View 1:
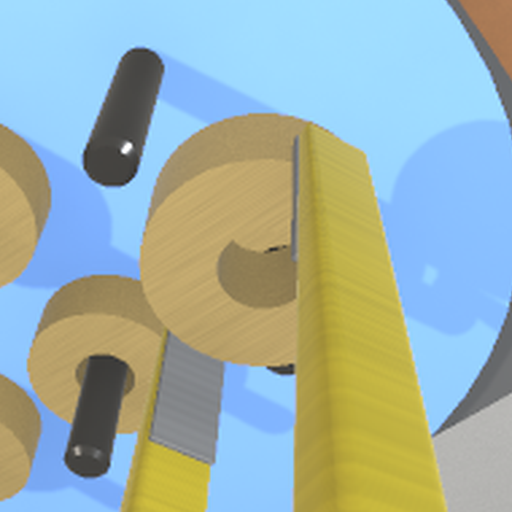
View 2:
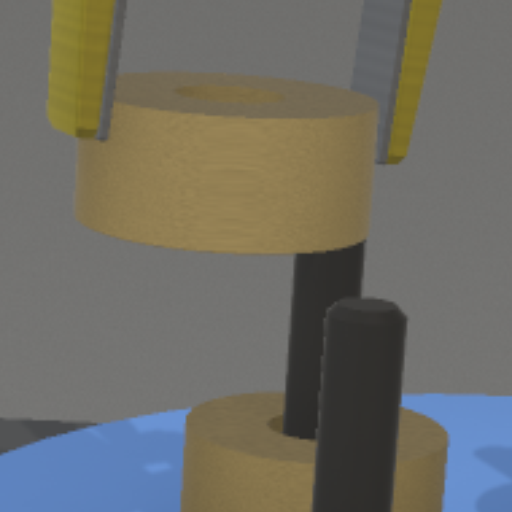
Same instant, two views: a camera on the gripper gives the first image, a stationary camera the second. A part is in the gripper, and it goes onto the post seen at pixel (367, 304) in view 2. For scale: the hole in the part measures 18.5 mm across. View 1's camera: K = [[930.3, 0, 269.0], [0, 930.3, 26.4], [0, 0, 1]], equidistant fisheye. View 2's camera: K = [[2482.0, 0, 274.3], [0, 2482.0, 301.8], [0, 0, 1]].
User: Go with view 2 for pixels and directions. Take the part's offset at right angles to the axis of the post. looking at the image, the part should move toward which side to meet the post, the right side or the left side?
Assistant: the right side

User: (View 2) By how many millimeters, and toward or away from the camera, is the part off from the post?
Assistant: 25 mm away from the camera.

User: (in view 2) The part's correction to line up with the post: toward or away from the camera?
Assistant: Toward

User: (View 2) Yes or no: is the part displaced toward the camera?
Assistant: No
